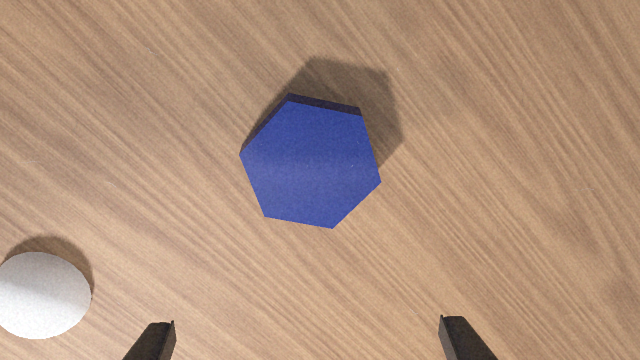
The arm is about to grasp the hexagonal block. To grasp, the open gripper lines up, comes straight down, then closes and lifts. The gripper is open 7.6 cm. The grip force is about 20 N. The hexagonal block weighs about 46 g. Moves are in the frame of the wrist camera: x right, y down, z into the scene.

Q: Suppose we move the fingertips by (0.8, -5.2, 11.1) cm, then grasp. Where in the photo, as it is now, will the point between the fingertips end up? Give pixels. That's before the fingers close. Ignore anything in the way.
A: (329, 161)

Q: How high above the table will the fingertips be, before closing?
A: 0.5 cm

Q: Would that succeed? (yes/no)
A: no

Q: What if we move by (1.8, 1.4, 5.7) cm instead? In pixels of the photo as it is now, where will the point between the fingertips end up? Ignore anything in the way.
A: (355, 319)

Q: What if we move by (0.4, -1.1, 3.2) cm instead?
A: (322, 268)

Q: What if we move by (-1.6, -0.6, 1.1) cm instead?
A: (255, 298)
